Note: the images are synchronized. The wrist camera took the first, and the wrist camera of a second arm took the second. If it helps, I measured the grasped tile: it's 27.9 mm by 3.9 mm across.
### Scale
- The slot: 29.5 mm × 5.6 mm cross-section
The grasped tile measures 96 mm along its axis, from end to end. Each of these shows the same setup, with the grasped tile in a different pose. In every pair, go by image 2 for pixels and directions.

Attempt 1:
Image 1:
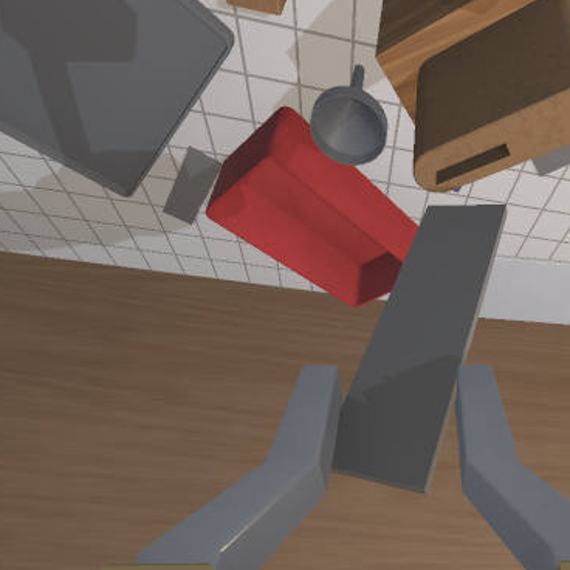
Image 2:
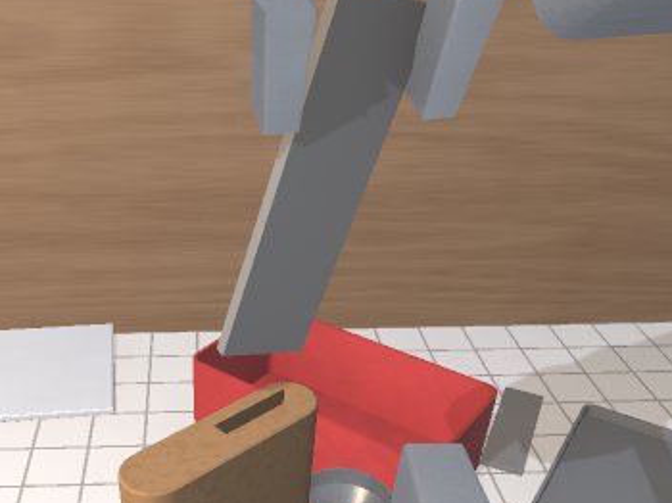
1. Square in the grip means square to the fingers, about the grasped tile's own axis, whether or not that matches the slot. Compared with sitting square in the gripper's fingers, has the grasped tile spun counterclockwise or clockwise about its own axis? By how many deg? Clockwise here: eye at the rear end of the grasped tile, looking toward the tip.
counterclockwise, 15°
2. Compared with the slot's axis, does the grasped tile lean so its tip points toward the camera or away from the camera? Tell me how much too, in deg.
toward, 2°

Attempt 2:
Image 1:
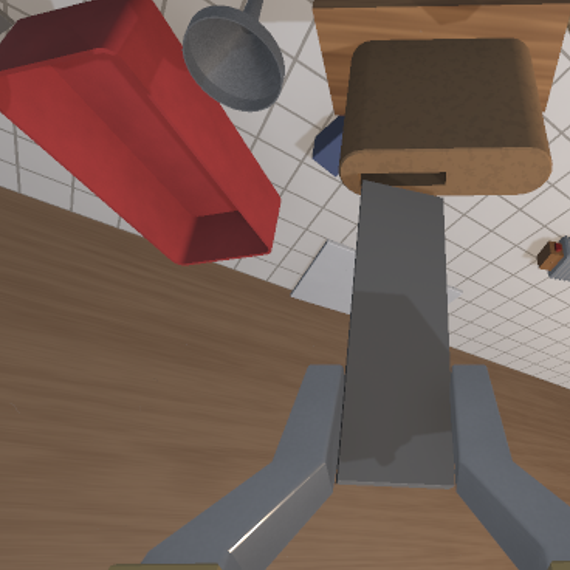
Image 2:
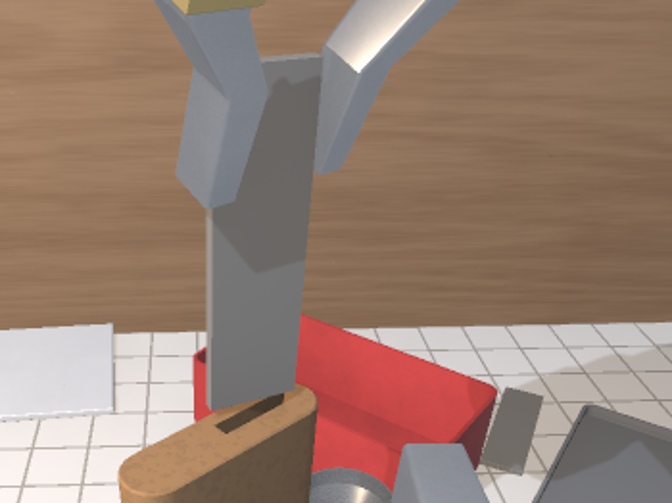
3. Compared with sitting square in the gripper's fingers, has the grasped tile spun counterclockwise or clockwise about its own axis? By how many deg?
clockwise, 16°
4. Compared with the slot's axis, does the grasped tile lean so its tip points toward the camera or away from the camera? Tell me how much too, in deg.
away, 1°

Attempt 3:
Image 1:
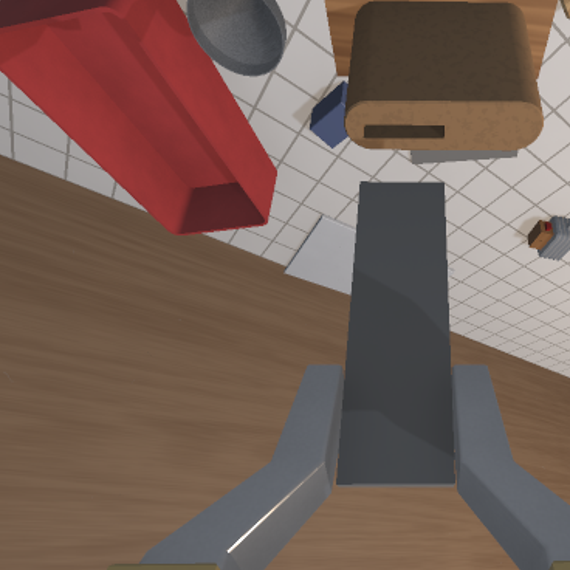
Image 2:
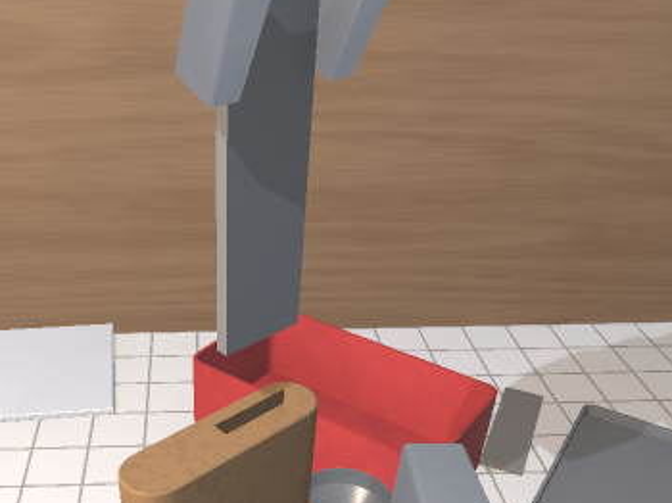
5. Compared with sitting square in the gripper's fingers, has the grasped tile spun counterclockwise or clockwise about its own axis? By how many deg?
0°
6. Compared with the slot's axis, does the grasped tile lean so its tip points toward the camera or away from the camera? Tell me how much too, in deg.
0°

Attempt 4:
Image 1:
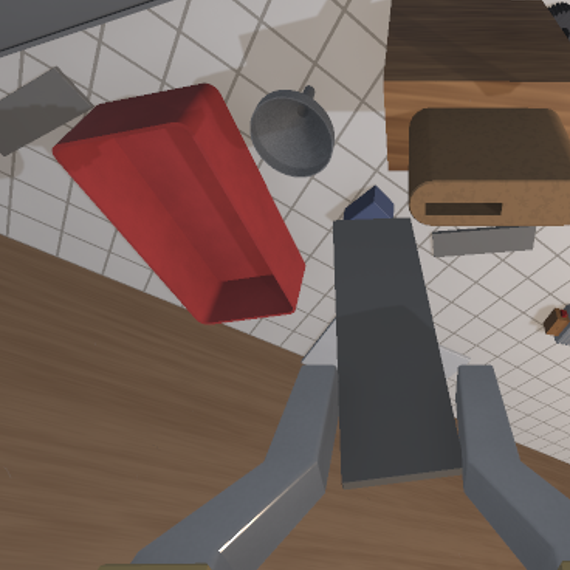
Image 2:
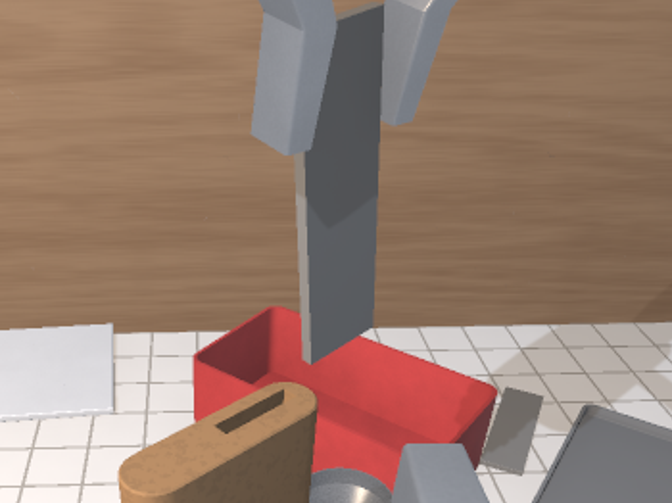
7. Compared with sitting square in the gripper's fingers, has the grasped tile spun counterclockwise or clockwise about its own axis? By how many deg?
clockwise, 3°
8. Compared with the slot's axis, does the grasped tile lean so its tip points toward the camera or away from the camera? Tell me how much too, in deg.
away, 6°

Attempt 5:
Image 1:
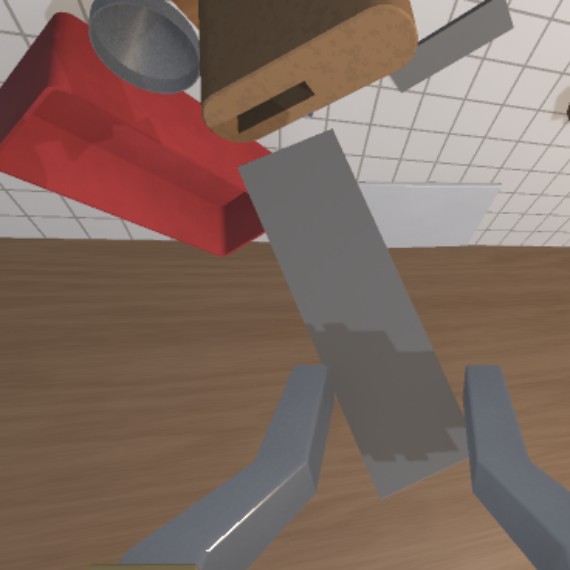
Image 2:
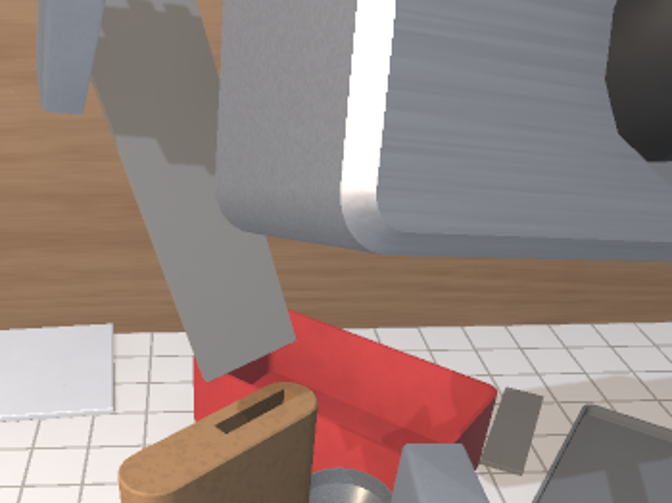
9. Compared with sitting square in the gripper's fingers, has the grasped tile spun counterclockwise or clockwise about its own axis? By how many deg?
clockwise, 1°
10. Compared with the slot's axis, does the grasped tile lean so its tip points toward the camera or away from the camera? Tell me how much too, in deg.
toward, 5°

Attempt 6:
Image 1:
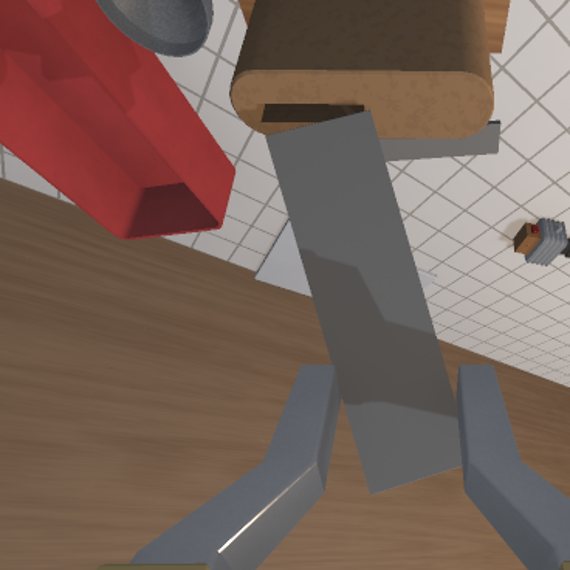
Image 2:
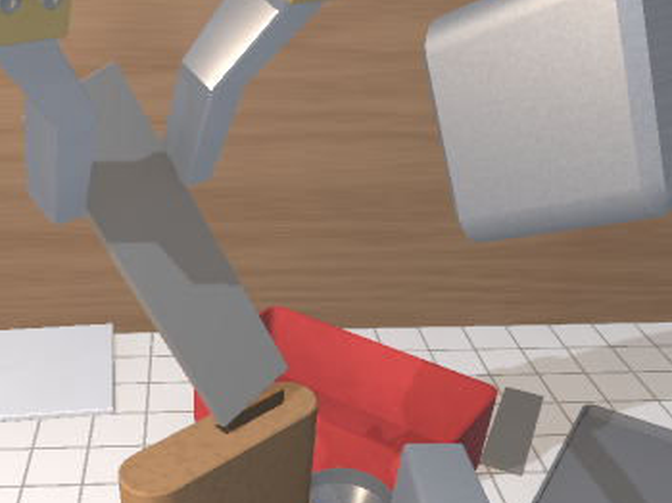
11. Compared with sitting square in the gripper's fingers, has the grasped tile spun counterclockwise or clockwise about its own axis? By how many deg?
clockwise, 4°
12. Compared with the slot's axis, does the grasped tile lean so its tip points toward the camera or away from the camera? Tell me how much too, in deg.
toward, 7°
